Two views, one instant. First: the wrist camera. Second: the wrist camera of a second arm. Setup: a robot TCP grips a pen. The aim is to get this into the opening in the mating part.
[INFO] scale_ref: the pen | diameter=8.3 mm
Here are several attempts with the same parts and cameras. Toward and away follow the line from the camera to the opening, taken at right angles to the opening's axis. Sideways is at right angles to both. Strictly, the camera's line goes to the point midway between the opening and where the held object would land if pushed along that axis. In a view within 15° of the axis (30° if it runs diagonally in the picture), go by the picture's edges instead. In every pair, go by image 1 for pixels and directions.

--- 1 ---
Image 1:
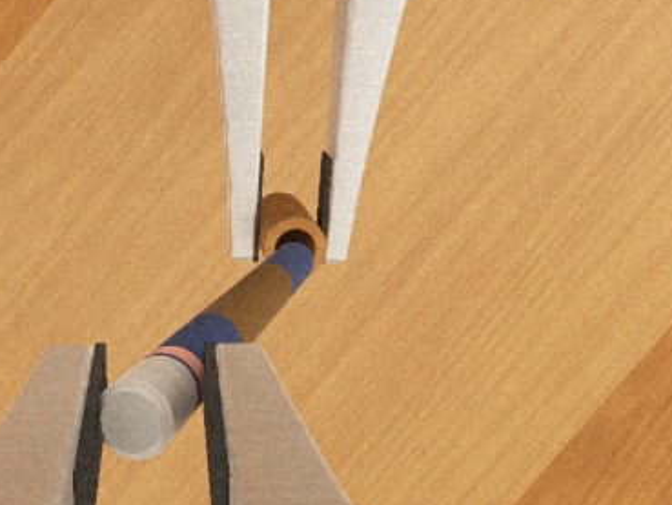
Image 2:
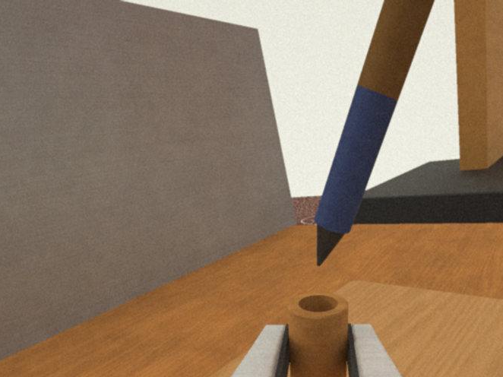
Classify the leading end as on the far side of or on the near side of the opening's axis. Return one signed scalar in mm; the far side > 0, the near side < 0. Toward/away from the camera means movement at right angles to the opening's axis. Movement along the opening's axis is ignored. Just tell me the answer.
-1.3

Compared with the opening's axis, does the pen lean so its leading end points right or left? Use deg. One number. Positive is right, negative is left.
12
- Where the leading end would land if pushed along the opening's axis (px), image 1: [295, 243]
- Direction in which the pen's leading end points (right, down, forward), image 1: [0.26, -0.11, 0.96]

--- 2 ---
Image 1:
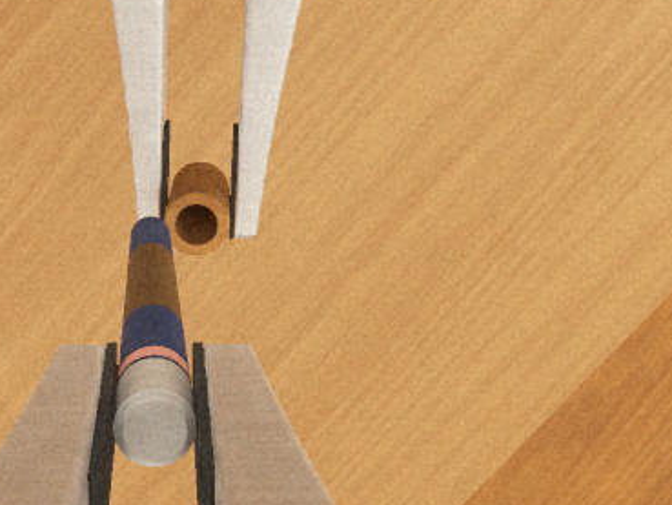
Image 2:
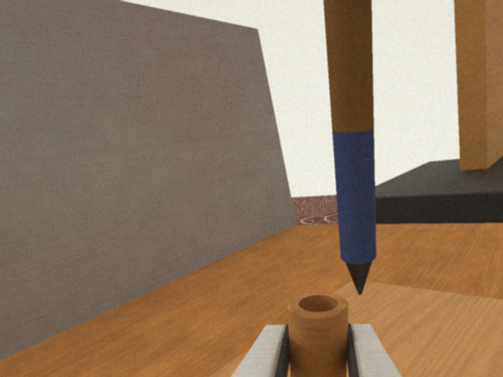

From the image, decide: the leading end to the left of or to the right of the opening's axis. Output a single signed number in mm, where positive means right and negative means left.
-10.0

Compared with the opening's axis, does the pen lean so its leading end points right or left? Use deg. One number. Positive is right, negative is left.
-4
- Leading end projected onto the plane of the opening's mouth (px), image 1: [151, 224]
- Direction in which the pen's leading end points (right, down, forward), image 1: [-0.06, -0.17, 0.98]

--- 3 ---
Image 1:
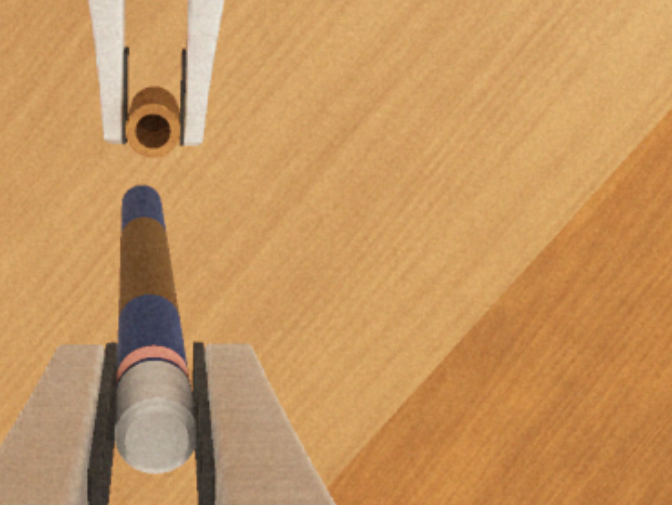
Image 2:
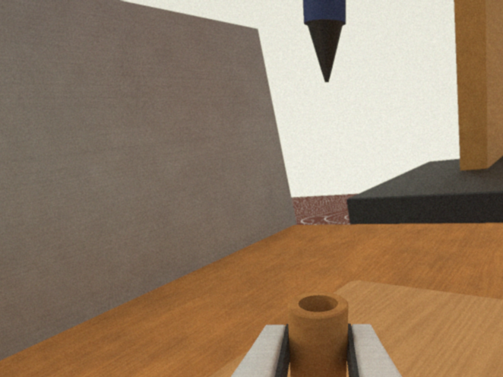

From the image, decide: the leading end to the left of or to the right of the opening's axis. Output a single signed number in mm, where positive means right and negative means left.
-2.1

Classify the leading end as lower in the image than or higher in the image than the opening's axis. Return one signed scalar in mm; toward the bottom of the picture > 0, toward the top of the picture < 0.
3.7

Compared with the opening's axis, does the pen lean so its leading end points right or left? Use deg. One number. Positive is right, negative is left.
-2
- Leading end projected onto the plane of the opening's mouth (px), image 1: [145, 144]
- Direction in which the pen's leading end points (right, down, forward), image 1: [-0.08, -0.25, 0.97]

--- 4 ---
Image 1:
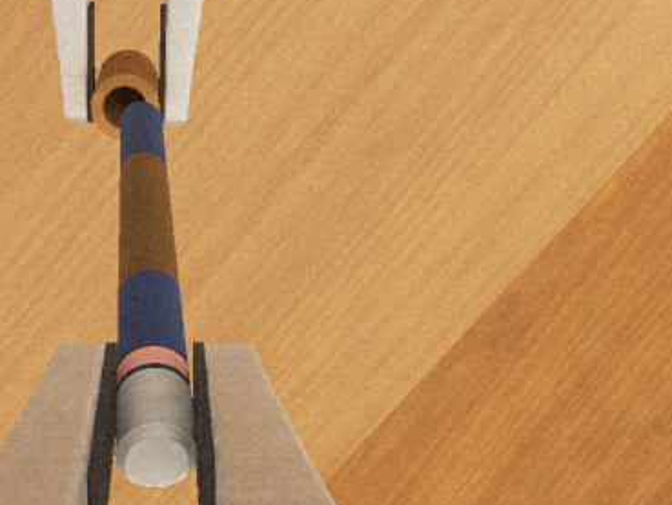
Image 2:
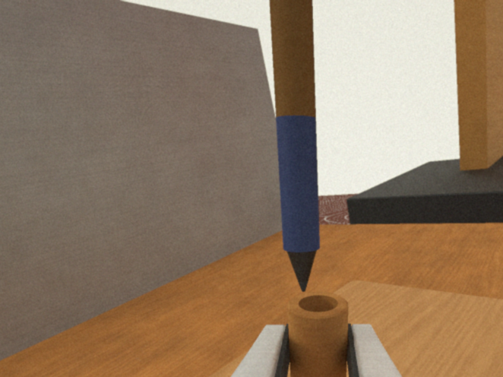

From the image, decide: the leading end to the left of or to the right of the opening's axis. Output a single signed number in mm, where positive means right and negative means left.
3.5

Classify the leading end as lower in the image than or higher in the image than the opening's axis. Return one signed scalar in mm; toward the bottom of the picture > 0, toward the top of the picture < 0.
-1.6

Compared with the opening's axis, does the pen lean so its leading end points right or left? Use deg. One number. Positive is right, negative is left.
-1
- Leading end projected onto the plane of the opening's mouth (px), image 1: [140, 100]
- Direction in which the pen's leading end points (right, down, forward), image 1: [-0.08, -0.43, 0.90]
